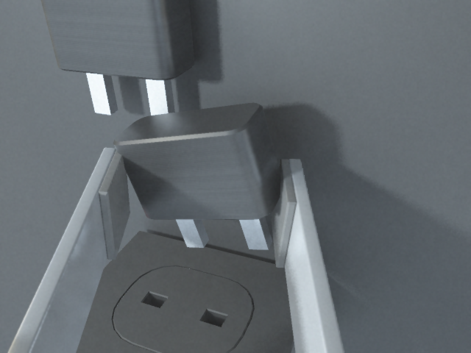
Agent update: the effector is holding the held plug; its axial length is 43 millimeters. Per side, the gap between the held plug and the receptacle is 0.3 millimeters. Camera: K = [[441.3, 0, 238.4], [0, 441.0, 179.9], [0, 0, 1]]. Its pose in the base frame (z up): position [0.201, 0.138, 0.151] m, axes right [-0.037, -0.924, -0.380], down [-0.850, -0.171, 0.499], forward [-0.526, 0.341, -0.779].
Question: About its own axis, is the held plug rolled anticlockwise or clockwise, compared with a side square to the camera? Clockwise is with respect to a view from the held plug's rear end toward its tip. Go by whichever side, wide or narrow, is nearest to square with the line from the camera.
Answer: Clockwise
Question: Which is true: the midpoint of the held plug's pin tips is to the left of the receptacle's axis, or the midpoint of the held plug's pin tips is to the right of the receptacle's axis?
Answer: Right
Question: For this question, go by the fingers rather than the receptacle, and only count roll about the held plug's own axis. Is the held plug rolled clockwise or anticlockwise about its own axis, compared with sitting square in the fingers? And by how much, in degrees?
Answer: Clockwise, 22°
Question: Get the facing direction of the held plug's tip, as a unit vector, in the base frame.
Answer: [-0.97, -0.23, -0.05]
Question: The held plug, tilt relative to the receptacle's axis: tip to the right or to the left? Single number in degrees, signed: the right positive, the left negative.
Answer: 13
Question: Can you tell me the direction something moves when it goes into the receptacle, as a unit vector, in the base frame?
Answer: [-1.00, 0.00, 0.00]
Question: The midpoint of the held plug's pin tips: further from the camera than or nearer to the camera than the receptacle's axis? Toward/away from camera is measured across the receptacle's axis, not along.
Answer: Further
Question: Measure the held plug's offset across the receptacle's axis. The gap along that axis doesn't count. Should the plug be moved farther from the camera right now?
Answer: No
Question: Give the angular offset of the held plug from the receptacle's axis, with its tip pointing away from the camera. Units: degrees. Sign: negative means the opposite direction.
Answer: -4
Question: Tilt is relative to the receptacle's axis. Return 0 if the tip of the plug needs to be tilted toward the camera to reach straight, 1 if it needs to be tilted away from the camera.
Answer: 1
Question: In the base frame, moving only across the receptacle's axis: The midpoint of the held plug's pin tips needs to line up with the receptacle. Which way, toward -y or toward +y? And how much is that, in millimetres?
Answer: +y, 12.1 mm
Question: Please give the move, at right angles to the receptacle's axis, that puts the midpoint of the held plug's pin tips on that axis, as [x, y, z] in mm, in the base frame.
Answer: [0.0, 12.1, 11.7]
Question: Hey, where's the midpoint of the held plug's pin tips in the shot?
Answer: [228, 245]
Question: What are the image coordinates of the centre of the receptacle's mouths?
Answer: [183, 308]
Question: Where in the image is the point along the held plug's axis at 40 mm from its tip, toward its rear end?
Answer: [187, 131]
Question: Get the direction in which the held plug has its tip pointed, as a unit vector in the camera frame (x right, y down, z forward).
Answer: [0.27, 0.84, 0.47]
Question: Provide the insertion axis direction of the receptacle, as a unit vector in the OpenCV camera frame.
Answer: [0.04, 0.85, 0.53]
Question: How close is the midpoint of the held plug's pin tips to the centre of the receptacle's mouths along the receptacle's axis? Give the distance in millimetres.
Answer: 20.8 mm
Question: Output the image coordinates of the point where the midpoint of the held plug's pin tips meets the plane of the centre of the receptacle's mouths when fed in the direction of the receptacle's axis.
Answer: [231, 292]
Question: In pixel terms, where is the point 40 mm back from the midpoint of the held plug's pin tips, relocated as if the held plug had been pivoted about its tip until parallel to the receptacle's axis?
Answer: [221, 129]
